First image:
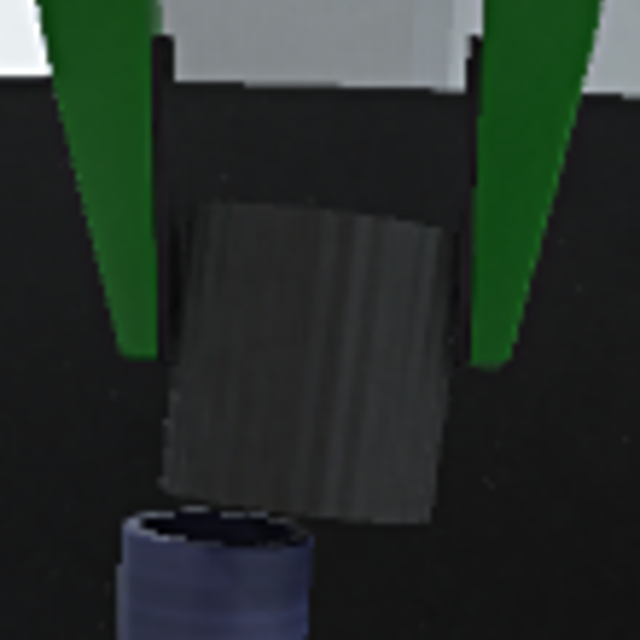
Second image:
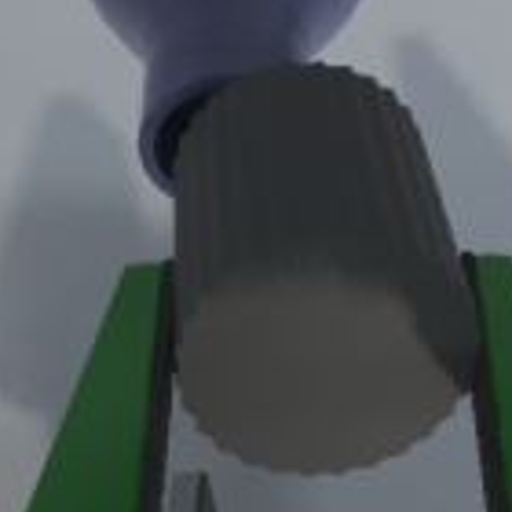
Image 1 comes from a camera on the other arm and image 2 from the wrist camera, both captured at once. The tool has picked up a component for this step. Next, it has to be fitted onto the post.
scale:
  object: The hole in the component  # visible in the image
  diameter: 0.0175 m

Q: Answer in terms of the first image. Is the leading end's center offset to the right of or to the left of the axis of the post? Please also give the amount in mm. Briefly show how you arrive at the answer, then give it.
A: Leading end at (294, 503), post at (217, 527)
Gap along the axis ≈ 2.6 mm
Pushed straight on, it lands at (293, 534)
Its miss has a component of 75.6 px to the right
Scale that way ≈ 12.15 px/mm
Offset = 75.6 / 12.15 = 6.2 mm
Final answer: Right, 6.2 mm
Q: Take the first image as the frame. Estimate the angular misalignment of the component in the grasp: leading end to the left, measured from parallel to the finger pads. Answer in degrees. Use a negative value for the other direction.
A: 5
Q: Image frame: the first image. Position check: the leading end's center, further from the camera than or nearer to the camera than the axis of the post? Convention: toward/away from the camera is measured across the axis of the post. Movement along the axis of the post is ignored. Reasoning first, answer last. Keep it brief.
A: The first image: leading end at (294, 503), post at (217, 527)
The second image: leading end at (300, 170), post at (227, 147)
Let g be the gap along the axis, d the offset away from the first image's camera, and s the offset to the right in the first image
s ≈ 6.2 mm
In the first image it looks 2.2 mm out along the axis: 0.98 g + 0.18 d = 2.2
In the second image it looks 2.1 mm out along the axis: 0.65 g - 0.75 d - 0.13 s = 2.1
Solving: g = 2.6 mm, d = -1.7 mm
Final answer: Nearer
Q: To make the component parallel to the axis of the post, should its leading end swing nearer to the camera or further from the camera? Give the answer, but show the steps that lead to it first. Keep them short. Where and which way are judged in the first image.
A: If it were straight, the component would be seen about 80° from end-on
It's seen about 86° from end-on
Its rear end leans 86 - 80 = 6° further from the camera, so its leading end points nearer to the camera
Final answer: Further
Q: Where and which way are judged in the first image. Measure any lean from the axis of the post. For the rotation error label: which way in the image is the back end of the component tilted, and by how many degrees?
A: Right, 3°
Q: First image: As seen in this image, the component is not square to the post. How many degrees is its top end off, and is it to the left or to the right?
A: 3 degrees, to the right
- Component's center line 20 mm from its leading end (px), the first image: (325, 250)
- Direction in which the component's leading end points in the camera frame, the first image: [-0.12, 0.97, 0.21]
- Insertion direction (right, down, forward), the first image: [-0.06, 0.95, 0.30]
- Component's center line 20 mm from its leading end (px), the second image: (326, 337)
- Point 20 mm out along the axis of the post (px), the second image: (226, 327)
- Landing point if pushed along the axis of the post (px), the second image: (299, 150)
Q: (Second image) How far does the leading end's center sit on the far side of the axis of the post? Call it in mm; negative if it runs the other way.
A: 0.7
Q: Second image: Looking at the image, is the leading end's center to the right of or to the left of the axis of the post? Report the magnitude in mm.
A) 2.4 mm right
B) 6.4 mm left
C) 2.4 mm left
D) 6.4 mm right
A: D
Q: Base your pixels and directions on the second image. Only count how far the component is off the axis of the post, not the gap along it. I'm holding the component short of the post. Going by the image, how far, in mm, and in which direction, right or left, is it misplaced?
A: 6.4 mm, right
